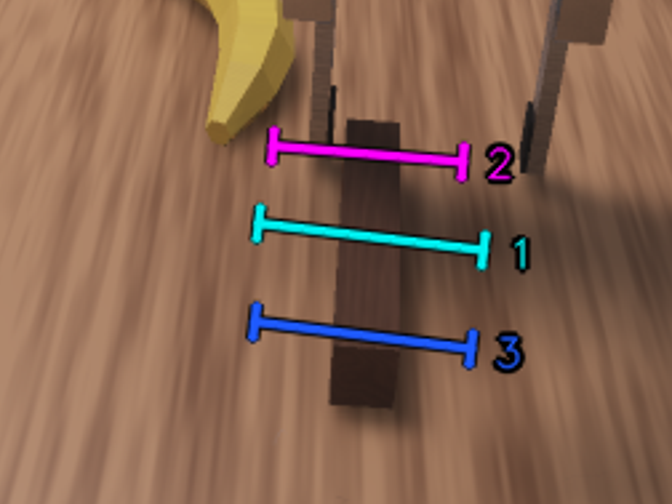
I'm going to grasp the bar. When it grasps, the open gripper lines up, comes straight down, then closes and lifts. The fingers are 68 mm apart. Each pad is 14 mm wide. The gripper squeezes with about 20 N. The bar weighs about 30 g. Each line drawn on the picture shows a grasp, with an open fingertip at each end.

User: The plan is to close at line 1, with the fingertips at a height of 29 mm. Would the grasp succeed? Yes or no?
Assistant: No
